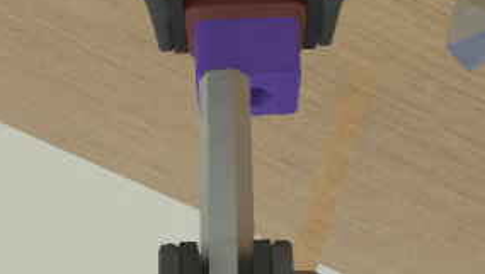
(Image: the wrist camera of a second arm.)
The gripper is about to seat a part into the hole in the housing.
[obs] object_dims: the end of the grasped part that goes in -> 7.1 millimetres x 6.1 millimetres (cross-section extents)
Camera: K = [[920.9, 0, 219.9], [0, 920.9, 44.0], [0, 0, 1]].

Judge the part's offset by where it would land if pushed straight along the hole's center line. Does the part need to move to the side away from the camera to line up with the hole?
Yes

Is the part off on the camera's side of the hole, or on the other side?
the camera's side

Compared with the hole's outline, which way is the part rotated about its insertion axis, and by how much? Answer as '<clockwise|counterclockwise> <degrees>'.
counterclockwise 9

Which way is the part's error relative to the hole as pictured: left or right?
Left
